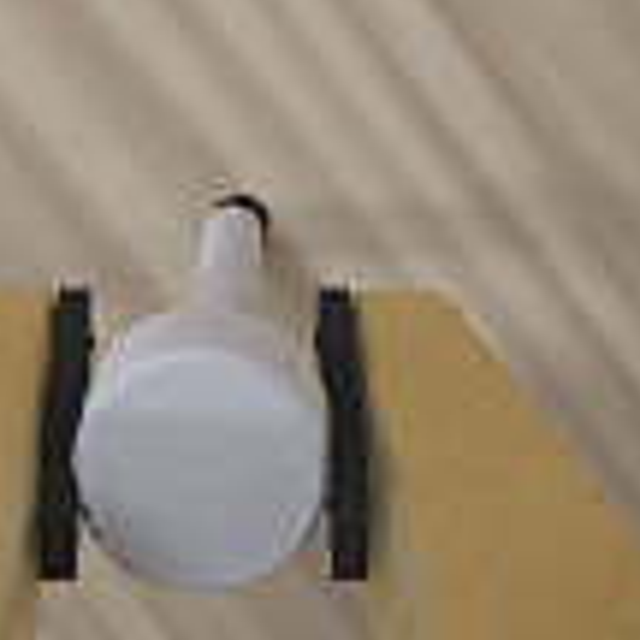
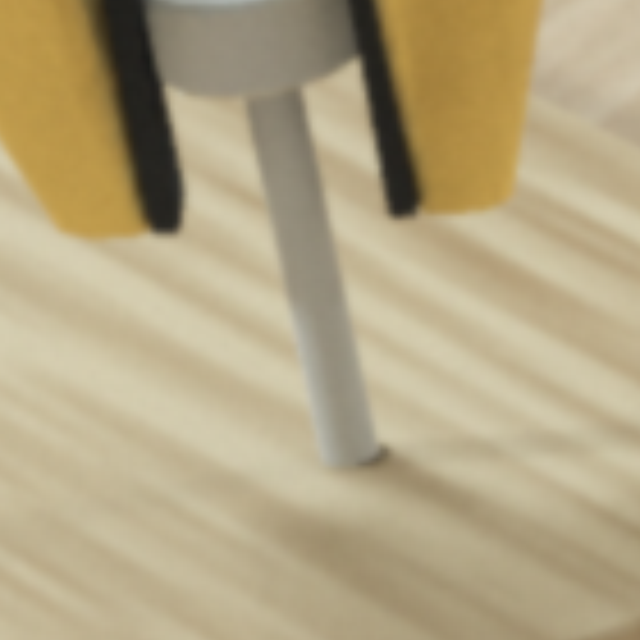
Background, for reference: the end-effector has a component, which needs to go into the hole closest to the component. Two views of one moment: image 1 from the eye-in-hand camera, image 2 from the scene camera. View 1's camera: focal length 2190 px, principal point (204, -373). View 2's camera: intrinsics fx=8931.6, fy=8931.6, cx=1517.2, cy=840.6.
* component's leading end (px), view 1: (234, 233)
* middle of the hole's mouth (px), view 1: (241, 223)
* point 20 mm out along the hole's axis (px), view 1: (246, 342)
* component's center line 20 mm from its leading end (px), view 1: (217, 354)
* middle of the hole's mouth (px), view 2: (359, 454)
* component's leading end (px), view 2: (350, 454)
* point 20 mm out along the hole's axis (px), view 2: (320, 181)
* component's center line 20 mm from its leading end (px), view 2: (292, 183)
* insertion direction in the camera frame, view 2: [0.07, 0.89, 0.44]
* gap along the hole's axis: 0.3 mm
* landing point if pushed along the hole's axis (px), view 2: (351, 458)
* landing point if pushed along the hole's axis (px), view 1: (233, 231)

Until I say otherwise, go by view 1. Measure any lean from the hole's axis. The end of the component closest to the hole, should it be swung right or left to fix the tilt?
It should be swung left.

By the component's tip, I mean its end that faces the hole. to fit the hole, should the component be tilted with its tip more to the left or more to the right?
left

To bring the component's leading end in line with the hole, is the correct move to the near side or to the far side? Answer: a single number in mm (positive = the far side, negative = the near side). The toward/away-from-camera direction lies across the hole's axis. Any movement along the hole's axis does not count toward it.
-0.5

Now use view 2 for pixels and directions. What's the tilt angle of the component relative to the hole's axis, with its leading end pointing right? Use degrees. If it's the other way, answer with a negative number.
4

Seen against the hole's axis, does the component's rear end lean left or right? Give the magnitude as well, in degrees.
4° left

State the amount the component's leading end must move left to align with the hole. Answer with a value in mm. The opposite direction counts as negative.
-0.6
